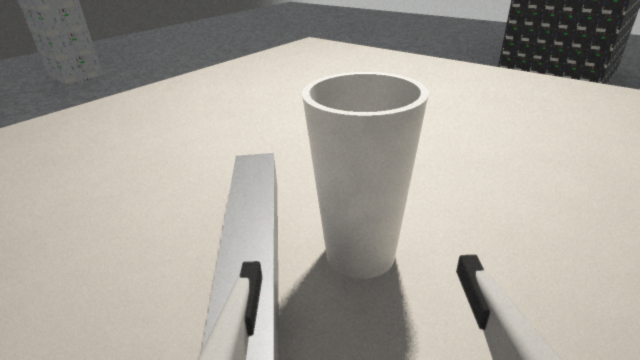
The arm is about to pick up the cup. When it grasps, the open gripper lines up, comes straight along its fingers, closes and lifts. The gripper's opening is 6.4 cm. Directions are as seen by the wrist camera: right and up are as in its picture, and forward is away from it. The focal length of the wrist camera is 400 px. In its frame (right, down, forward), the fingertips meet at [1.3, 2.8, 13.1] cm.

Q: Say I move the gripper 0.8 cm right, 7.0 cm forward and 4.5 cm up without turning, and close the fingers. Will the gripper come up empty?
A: No
